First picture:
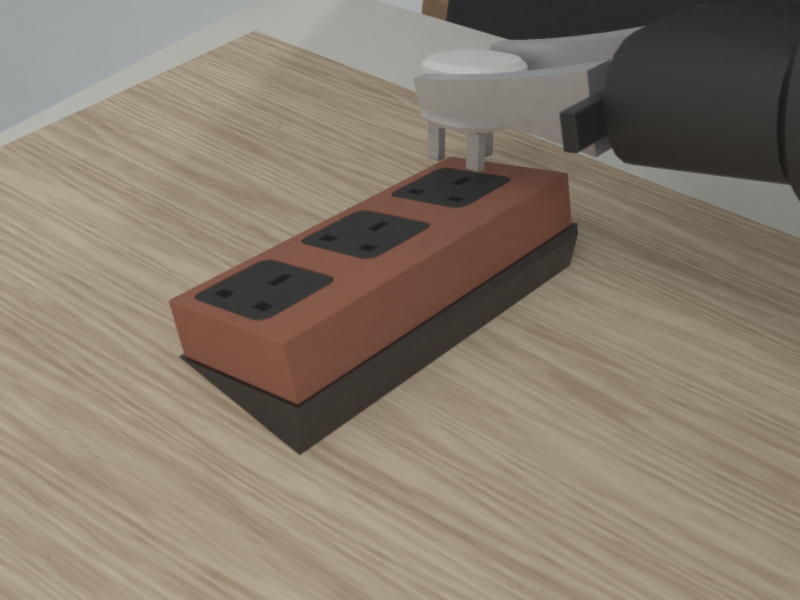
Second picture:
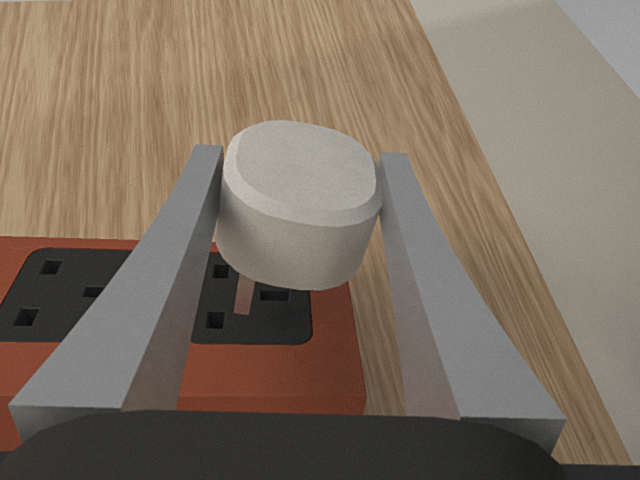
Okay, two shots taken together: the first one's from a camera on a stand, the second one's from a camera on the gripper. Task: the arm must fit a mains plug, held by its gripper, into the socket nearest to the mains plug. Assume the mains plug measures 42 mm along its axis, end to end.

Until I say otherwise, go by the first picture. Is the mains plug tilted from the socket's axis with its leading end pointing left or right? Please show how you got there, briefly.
Leading end at [470, 159]
30 mm back along its center line: [473, 88]
If it were straight, that would be at [461, 89]
The difference has a component of 11.5 px right
At about 2.49 px/mm, that's 11.5 / 2.49 = 4.6 mm
Its back end leans asin(4.6 / 30) = 9° that way, so its leading end points left
So: left

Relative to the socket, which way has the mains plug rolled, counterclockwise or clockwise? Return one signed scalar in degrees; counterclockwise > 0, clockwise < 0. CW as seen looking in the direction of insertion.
-3

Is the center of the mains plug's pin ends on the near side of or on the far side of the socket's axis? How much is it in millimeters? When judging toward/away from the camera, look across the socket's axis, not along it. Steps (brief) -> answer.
The first picture: leading end at [470, 159], socket at [450, 186]
The second picture: leading end at [279, 282], socket at [250, 294]
Let g be the gap along the axis, d the offset away from the first picture's camera, and s the offset to the right in the first picture
s ≈ 9.8 mm
In the first picture it looks 9.8 mm out along the axis: 0.94 g + 0.34 d = 9.8
In the second picture it looks 8.1 mm across the axis (right is positive): 0.75 d + 0.66 s = 8.1
Solving: g = 9.6 mm, d = 2.2 mm
So: far side, 2.2 mm

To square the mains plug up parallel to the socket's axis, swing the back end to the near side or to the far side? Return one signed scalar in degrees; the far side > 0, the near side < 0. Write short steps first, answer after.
If it were straight, the mains plug would be seen about 71° from end-on
It's seen about 73° from end-on
Its back end leans 73 - 71 = 2° to the far side, so its leading end points to the near side
So: -2

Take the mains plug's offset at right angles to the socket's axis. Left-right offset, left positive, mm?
-9.8 mm

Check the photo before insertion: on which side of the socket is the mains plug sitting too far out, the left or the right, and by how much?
The right, 9.8 mm
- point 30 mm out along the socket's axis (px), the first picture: [441, 117]
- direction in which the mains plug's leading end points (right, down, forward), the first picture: [0.00, 0.90, 0.43]
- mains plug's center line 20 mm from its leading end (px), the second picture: [291, 230]
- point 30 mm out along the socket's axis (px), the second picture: [251, 211]
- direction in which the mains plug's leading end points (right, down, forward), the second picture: [-0.21, 0.74, 0.64]
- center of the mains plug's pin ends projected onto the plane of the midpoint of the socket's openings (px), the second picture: [277, 307]
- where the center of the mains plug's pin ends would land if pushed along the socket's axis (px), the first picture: [473, 181]

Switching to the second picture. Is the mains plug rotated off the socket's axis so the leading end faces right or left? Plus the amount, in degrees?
left, 7 degrees

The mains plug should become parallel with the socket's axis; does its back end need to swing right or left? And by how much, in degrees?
left, 7 degrees
